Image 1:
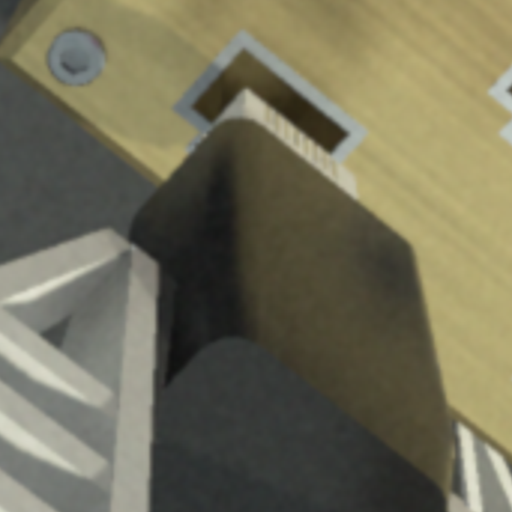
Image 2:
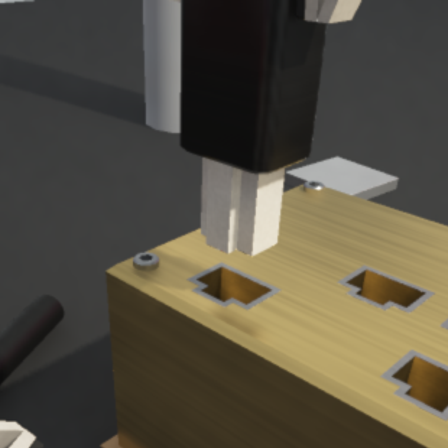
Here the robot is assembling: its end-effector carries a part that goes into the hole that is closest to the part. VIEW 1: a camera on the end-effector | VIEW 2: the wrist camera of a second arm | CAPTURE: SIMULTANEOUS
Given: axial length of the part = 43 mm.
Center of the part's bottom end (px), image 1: (273, 160)
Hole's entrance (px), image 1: (270, 120)
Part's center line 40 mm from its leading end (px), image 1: (275, 454)
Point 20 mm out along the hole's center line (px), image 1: (270, 222)
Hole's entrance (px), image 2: (233, 284)
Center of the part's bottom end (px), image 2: (238, 239)
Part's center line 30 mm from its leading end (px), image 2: (250, 48)
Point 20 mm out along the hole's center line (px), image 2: (240, 177)
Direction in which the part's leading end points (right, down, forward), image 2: [-0.02, 0.81, 0.58]
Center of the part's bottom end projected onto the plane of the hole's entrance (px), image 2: (235, 284)
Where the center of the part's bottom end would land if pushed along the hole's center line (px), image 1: (273, 119)

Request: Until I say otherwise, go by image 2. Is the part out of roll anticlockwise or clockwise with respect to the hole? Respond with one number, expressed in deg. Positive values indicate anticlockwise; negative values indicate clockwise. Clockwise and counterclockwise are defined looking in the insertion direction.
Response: 0

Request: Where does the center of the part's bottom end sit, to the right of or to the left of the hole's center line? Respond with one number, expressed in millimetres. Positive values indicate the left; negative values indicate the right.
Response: -0.3

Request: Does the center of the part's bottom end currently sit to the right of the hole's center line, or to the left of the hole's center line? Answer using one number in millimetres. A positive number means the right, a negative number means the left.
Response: 0.3
